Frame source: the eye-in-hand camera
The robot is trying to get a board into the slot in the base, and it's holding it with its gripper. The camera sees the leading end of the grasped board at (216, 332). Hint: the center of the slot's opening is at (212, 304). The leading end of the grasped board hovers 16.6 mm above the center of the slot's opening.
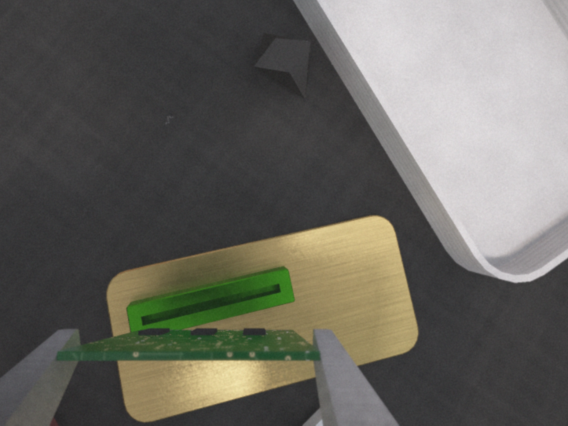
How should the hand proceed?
Swing the board's rear end 6° to the right and 12° toward the bottom of the picture, pivoting on its leading end. Twist it 12° anticlockwise, as seen from its rear end. Shift the board 1.1 mm to the left and 4.9 mm toward the top of the picture. Then slide it straight in.
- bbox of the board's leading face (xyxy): [141, 329, 291, 335]
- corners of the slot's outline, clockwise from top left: (140, 316), (279, 283), (281, 292), (142, 325)
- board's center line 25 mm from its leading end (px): (208, 339)
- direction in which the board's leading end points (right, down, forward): [0.00, 0.33, 0.94]
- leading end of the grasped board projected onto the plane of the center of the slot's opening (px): (215, 318)
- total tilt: 14°
